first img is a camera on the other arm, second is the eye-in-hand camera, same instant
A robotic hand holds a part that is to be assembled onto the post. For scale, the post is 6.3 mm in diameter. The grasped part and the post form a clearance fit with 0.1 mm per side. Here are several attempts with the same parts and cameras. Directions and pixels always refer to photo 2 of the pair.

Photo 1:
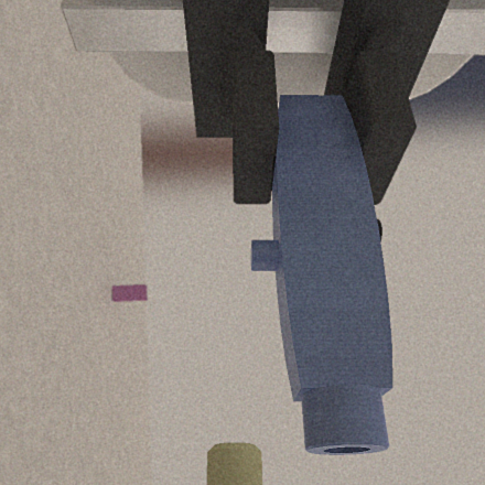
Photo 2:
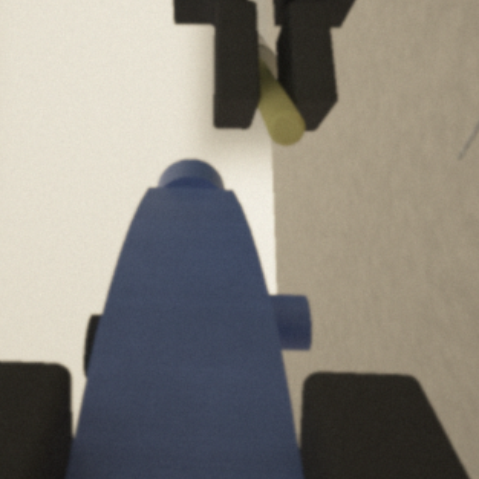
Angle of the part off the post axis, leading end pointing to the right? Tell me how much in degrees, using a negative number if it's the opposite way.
0
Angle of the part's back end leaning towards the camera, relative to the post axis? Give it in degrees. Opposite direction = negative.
0
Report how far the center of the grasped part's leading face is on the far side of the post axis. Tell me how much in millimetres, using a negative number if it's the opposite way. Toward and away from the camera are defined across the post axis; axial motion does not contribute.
6.9
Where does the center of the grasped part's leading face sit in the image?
[190, 190]
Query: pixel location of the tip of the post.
[287, 129]
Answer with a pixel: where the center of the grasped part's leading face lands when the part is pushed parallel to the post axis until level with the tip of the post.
[190, 188]

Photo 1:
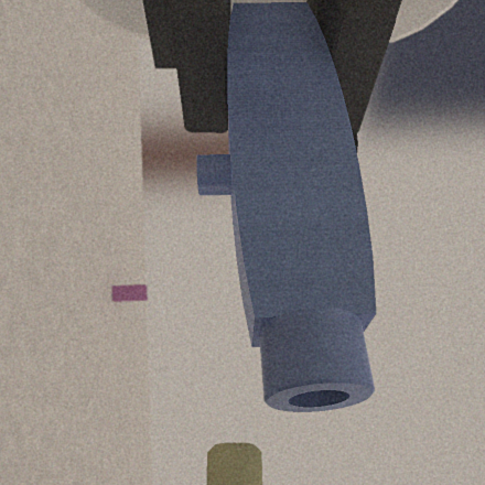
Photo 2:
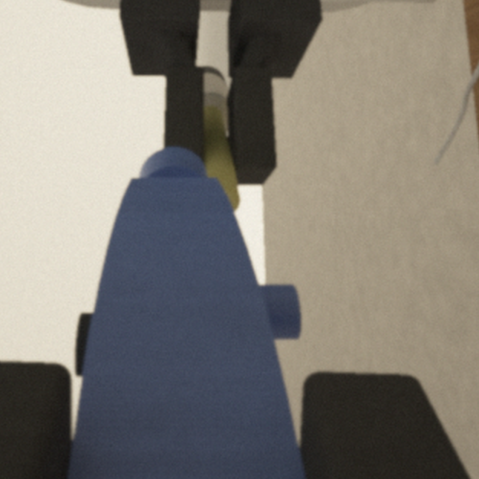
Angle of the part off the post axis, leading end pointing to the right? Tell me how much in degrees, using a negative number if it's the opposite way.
-2
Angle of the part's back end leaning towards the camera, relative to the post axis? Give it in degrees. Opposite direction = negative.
-2
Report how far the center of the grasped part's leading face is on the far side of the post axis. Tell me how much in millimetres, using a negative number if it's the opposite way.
-6.6
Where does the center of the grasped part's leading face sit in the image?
[173, 179]
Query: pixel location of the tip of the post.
[223, 202]
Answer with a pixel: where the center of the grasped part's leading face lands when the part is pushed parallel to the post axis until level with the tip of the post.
[173, 169]

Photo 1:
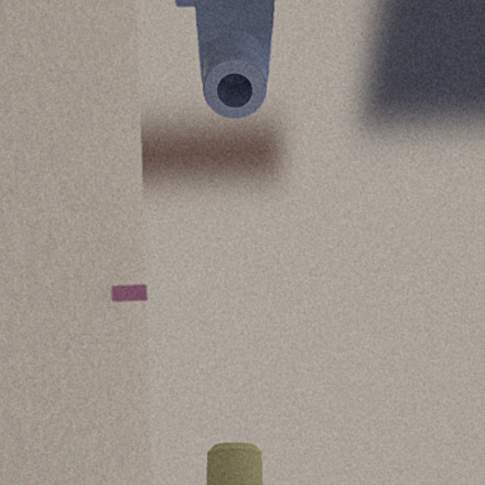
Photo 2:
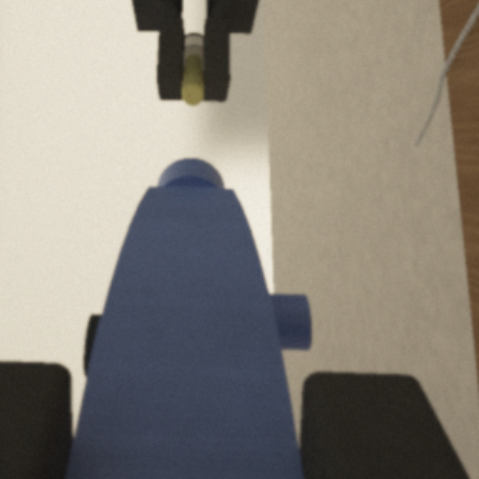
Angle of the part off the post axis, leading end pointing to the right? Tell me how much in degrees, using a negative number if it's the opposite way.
0
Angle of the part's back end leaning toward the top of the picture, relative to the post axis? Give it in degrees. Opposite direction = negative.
0
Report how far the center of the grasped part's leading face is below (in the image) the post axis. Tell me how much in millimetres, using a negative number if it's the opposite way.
0.0
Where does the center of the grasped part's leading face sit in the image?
[190, 189]
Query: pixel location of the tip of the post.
[192, 96]
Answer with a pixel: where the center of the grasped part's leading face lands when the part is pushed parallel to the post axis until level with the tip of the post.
[192, 96]
